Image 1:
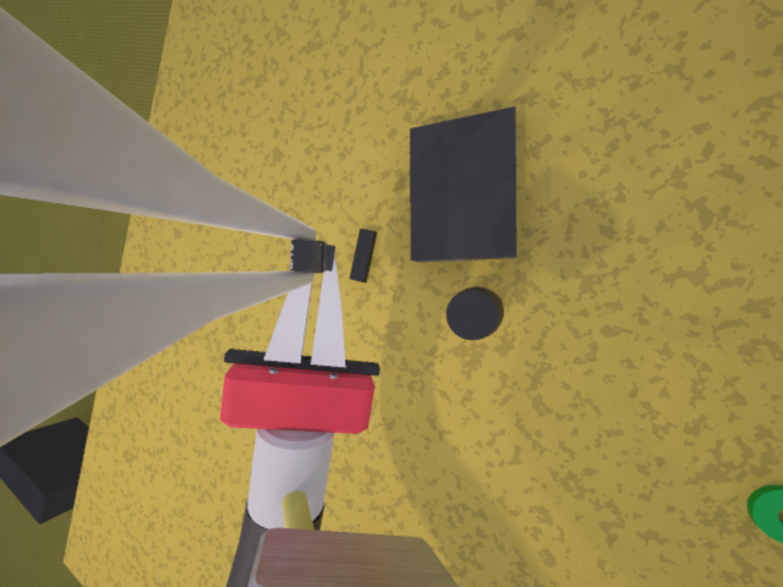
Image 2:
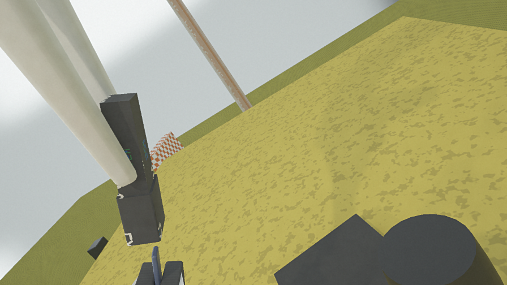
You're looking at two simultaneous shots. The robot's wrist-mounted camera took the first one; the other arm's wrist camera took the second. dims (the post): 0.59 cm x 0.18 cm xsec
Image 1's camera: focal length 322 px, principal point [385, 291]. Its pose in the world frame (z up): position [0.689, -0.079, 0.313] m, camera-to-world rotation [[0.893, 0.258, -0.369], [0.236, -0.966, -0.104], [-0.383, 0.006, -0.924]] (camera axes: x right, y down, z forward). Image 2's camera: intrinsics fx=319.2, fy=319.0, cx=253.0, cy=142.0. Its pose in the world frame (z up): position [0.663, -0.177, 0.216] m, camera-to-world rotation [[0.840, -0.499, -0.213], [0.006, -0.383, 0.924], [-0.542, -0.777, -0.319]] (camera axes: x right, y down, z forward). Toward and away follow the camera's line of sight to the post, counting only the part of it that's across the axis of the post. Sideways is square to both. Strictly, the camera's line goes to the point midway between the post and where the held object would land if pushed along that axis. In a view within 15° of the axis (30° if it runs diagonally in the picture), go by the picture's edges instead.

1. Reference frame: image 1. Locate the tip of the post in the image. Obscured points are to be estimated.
[319, 259]
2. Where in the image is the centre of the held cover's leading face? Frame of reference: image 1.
[315, 256]
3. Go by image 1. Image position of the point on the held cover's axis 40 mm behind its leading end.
[304, 255]
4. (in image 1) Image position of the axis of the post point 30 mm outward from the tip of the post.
[317, 262]
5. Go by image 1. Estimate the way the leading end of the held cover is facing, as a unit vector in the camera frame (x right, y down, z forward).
[-0.11, -0.10, 0.99]
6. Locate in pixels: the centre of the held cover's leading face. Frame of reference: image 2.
[147, 231]
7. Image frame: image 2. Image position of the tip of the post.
[154, 250]
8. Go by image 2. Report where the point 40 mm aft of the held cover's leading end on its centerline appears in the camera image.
[123, 118]
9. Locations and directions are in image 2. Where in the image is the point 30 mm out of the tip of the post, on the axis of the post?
[144, 174]
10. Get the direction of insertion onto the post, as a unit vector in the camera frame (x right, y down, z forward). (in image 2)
[-0.01, 0.92, 0.38]
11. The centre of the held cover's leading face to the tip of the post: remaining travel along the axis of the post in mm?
7.5 mm
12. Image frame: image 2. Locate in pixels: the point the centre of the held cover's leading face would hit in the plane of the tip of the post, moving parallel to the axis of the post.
[150, 248]
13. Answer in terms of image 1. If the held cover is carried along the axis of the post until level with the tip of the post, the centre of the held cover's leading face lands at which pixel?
[316, 256]
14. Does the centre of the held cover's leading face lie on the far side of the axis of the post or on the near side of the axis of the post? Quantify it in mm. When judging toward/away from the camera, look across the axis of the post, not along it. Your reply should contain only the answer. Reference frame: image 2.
far side, 1.8 mm
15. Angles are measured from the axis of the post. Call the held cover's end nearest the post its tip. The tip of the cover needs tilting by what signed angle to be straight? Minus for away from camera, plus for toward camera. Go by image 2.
-3°
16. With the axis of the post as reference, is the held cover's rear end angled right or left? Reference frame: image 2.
left
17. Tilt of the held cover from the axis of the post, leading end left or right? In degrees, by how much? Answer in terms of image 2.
right, 3°
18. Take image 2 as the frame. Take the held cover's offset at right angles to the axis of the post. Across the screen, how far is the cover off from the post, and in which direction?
1.4 mm to the left
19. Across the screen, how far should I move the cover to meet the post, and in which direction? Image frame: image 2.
1.4 mm to the right
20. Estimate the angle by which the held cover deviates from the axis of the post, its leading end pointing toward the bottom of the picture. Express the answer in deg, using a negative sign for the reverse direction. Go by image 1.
3
